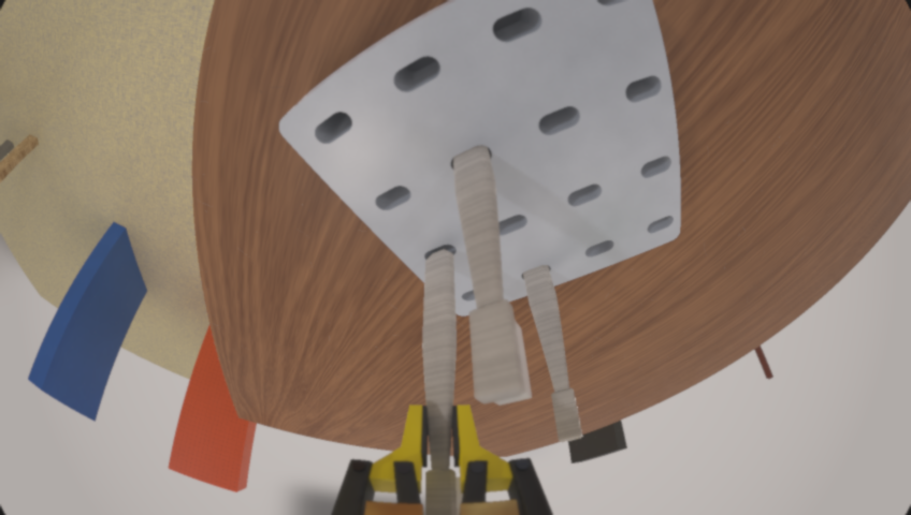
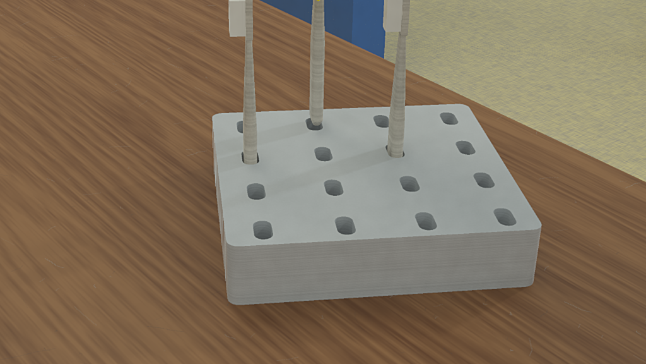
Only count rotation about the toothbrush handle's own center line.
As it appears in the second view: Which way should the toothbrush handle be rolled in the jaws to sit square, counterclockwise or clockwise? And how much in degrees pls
clockwise, 31 deg
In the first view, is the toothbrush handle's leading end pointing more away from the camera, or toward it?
away
